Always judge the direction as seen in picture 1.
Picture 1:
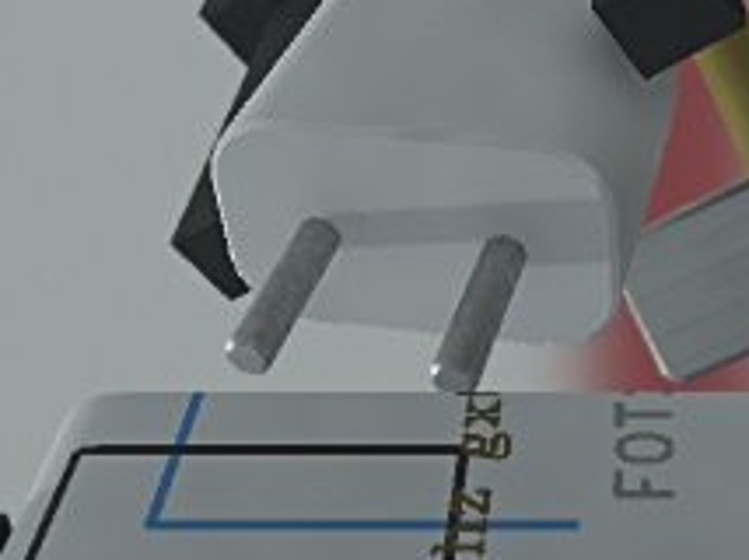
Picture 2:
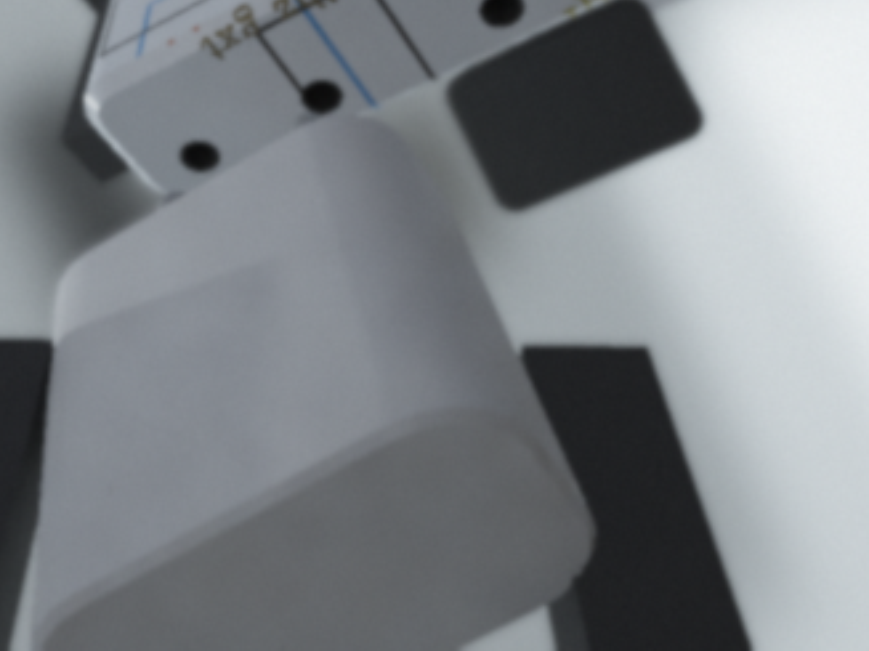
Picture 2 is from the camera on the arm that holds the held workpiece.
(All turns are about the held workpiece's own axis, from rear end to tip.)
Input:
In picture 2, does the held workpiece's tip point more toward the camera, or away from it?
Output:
Away
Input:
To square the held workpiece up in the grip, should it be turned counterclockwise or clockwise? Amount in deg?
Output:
31° counterclockwise
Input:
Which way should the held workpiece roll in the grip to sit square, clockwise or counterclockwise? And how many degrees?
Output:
31° counterclockwise
